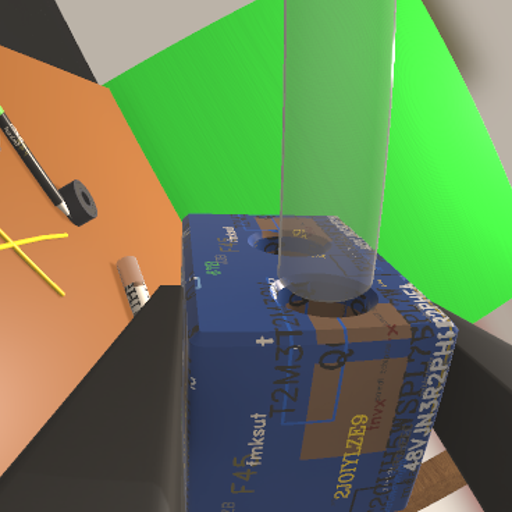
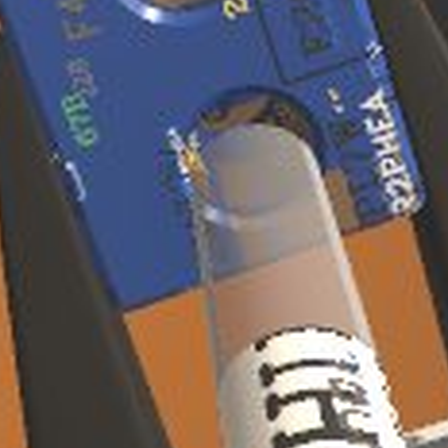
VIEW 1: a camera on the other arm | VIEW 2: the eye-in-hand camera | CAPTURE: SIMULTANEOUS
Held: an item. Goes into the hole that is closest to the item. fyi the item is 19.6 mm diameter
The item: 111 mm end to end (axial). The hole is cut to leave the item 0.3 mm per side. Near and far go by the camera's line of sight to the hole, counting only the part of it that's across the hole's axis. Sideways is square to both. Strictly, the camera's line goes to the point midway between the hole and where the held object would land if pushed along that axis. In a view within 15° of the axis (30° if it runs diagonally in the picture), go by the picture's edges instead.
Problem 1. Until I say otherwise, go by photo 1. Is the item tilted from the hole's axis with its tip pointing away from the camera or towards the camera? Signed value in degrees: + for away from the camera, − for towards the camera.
9

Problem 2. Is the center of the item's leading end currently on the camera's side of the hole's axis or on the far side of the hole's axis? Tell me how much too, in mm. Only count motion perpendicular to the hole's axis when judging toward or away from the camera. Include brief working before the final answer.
Photo 1: tip at (325, 278), hole at (324, 293)
Photo 2: tip at (254, 180), hole at (252, 159)
Let g be the gap along the axis, d the offset away from photo 1's camera, and s the offset to the right in photo 1
s ≈ -0.2 mm
In photo 1 it looks 3.0 mm out along the axis: 0.92 g + 0.39 d = 3.0
In photo 2 it looks 3.1 mm out along the axis: 0.32 g - 0.88 d + 0.35 s = 3.1
Solving: g = 4.1 mm, d = -2.1 mm
Answer: camera's side, 2.1 mm

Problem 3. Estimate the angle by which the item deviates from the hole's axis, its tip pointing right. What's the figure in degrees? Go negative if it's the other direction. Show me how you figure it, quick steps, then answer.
Tip at (325, 278)
50 mm back along its center line: (339, 25)
If it were straight, that would be at (345, 27)
The difference has a component of 5.1 px left
At about 5.47 px/mm, that's 5.1 / 5.47 = 0.9 mm
Its tail end leans asin(0.9 / 50) = 1° that way, so its tip points right
Answer: 1

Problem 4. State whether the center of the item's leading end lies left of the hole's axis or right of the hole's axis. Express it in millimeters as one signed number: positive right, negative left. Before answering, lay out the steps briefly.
Tip at (325, 278), hole at (324, 293)
Gap along the axis ≈ 4.1 mm
Pushed straight in, it lands at (323, 297)
Its miss has a component of 0.8 px left
Scale that way ≈ 4.76 px/mm
Offset = 0.8 / 4.76 = 0.2 mm
Answer: -0.2

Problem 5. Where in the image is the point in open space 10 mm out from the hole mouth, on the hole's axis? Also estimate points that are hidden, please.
(329, 248)

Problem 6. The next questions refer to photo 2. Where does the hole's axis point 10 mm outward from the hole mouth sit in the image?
(260, 179)

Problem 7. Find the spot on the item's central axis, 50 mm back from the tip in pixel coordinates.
(296, 370)

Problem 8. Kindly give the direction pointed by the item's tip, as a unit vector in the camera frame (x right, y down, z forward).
[-0.06, -0.47, 0.88]

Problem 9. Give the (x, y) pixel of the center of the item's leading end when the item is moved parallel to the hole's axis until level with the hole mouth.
(251, 172)

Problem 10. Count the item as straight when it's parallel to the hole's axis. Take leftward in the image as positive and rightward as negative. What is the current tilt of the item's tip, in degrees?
-4°

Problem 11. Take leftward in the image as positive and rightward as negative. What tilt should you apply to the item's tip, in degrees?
4°

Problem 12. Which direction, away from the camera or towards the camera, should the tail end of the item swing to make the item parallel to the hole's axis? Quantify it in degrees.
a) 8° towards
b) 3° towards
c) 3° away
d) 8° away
a
